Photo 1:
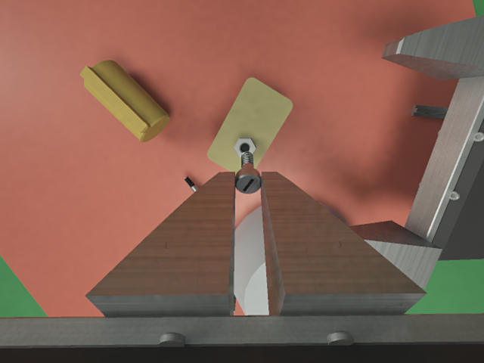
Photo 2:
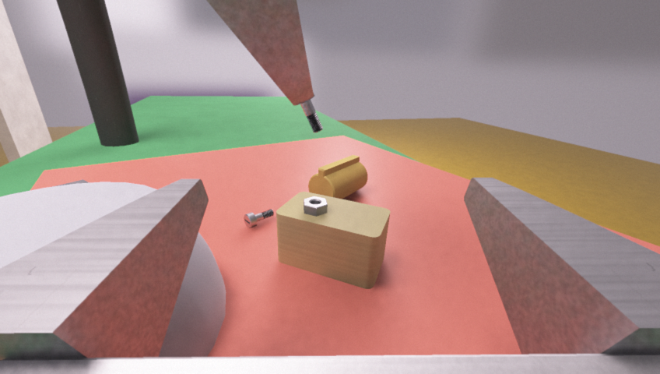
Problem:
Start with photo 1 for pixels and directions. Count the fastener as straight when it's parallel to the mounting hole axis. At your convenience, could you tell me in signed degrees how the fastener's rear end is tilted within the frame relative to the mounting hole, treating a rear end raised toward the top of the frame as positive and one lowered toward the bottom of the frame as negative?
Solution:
-26°
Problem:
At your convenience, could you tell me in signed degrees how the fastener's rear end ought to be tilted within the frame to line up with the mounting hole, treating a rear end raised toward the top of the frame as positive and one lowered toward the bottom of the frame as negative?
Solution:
+26°
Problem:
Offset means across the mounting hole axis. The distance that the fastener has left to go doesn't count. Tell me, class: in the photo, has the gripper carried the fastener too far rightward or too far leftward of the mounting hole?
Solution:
It has carried it too far rightward.
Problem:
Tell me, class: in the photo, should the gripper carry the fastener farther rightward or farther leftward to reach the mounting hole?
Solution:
It should carry it farther leftward.
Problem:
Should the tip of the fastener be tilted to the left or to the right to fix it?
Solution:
The tip should be tilted to the right.
